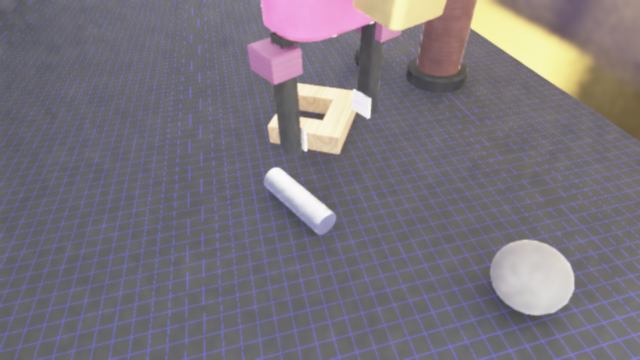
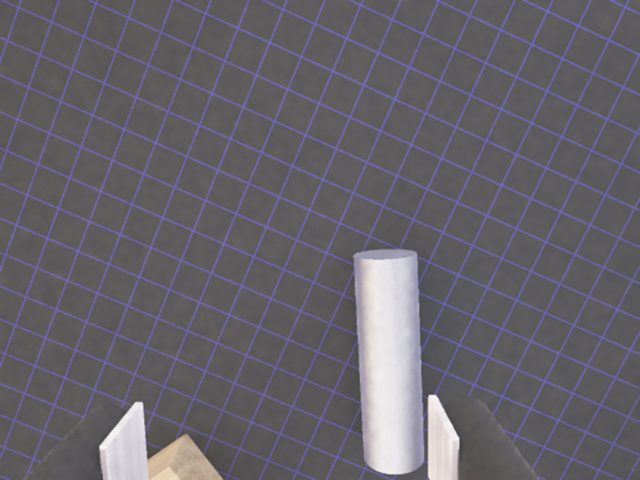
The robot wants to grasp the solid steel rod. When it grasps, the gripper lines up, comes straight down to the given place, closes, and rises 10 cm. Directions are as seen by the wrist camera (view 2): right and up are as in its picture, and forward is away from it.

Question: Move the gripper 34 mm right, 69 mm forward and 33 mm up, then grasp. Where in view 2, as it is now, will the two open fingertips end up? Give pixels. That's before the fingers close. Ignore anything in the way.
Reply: (294, 285) and (474, 281)

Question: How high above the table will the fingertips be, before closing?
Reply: 14 mm

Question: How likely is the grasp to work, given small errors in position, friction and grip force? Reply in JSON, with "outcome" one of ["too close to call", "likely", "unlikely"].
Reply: {"outcome": "too close to call"}
